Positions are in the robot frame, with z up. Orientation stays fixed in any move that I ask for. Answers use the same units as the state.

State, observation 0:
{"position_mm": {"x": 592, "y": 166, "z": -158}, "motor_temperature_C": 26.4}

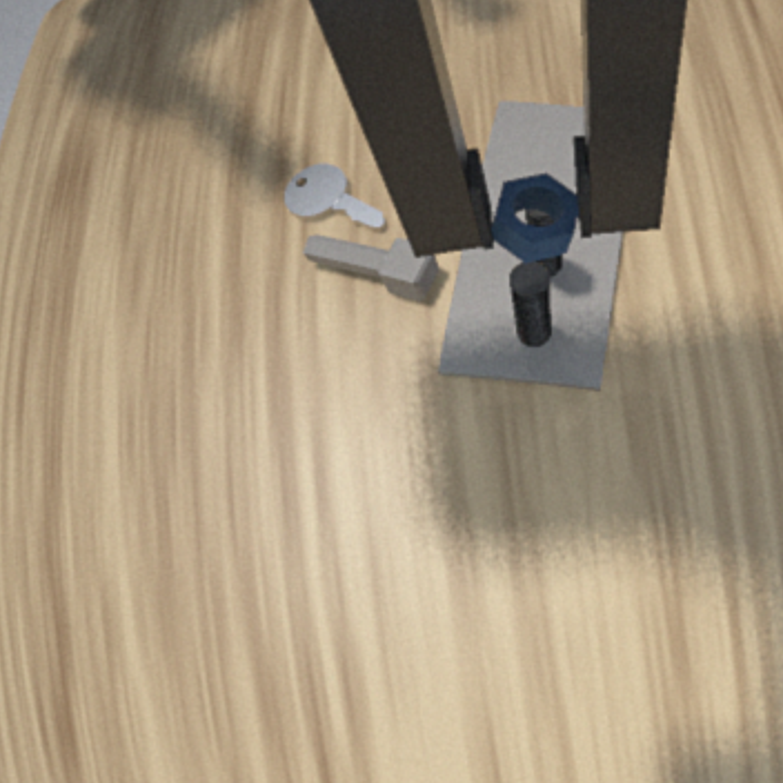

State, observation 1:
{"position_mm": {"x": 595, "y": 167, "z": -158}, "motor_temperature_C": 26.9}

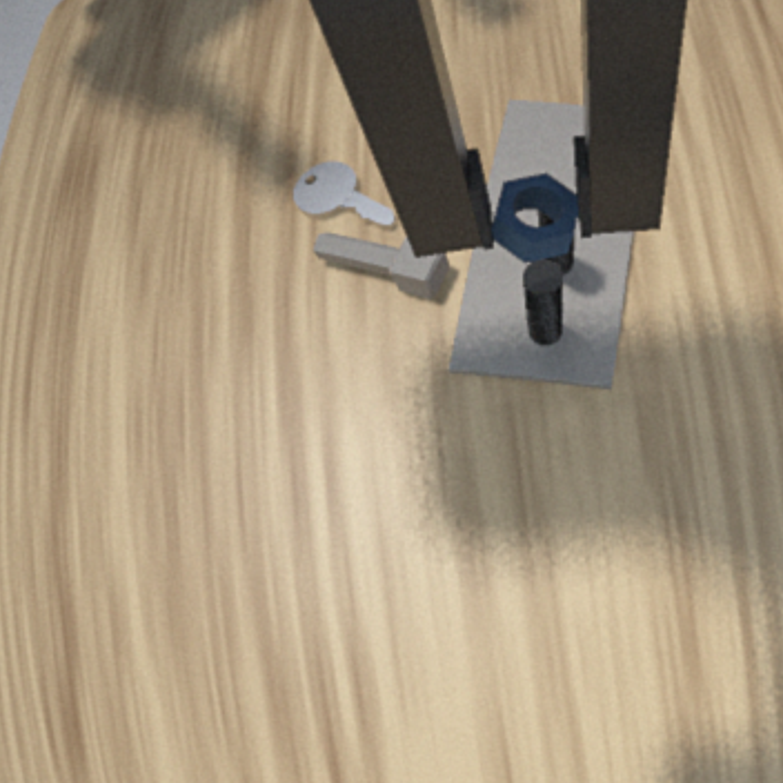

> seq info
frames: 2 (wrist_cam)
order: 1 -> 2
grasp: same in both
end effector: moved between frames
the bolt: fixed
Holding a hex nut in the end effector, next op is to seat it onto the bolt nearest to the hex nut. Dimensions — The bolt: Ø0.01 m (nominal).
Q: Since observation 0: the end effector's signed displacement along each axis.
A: {"x": 3, "y": 1, "z": 0}
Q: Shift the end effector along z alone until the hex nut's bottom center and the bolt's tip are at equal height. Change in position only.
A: {"x": 0, "y": 0, "z": -24}
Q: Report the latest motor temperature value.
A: 26.9 C
